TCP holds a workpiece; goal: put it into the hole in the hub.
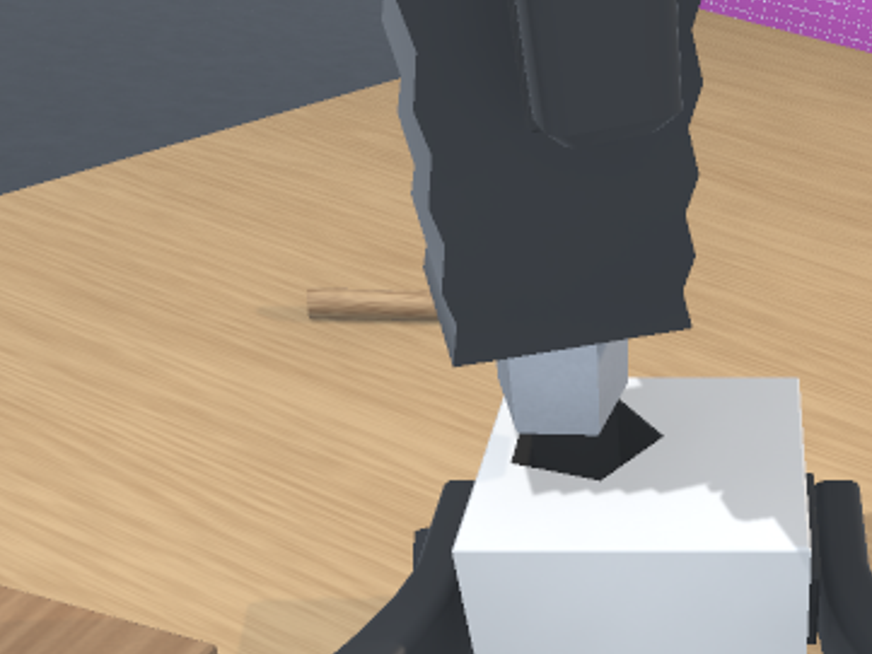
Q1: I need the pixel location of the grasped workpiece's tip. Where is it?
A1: (562, 399)
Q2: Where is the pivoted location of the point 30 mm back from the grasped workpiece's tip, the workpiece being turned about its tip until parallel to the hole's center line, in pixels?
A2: (533, 161)
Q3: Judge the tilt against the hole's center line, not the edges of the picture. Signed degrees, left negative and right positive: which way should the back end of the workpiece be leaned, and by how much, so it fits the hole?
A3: -3°
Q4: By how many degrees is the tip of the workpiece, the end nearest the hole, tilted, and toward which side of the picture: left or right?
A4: 3° to the left
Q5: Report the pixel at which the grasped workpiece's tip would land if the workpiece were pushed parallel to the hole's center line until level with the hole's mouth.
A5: (566, 435)
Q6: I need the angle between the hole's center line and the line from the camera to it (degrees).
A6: 57 degrees
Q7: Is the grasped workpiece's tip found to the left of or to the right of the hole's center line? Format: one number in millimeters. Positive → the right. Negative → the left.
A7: -2.1
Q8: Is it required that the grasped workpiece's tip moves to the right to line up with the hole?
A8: yes
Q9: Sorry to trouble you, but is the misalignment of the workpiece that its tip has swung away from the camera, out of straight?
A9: Yes
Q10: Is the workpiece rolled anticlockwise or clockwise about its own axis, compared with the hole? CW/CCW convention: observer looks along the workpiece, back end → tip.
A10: anticlockwise
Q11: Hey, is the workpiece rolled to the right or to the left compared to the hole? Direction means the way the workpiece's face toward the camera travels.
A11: right
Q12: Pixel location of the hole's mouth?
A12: (583, 436)
